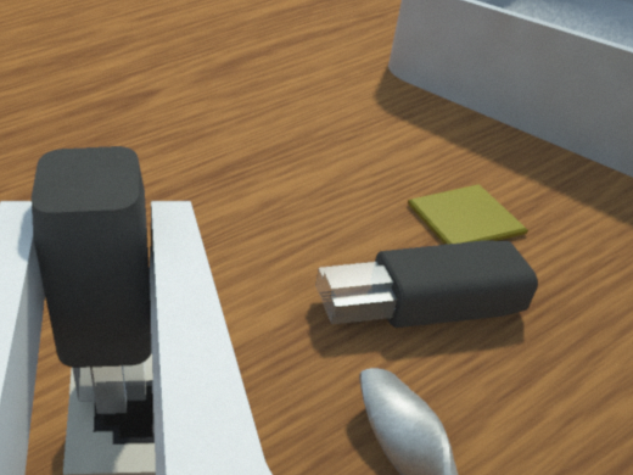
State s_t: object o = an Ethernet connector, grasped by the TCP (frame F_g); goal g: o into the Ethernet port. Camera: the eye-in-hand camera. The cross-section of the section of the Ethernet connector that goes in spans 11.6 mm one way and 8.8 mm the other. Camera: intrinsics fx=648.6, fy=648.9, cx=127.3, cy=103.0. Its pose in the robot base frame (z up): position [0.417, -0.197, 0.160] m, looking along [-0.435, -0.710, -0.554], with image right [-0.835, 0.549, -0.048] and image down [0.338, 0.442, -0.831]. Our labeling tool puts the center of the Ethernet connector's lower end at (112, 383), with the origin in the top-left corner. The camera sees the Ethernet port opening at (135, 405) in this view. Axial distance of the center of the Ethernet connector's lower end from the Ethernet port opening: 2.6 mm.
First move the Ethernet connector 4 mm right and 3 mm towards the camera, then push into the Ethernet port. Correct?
Yes. It's already straight, so go ahead.

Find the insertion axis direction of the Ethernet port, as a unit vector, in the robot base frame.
[0.00, 0.00, -1.00]

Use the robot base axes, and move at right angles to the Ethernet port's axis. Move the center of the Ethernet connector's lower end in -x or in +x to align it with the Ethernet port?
-x

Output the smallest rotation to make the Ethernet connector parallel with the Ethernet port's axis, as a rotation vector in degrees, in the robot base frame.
[0, -1, 0]
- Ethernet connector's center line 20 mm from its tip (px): (103, 310)
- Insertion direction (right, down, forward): [0.05, 0.83, 0.55]
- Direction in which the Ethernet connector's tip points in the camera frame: [0.06, 0.82, 0.56]
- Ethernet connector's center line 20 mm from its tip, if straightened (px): (105, 309)
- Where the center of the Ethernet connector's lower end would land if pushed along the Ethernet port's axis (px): (113, 392)
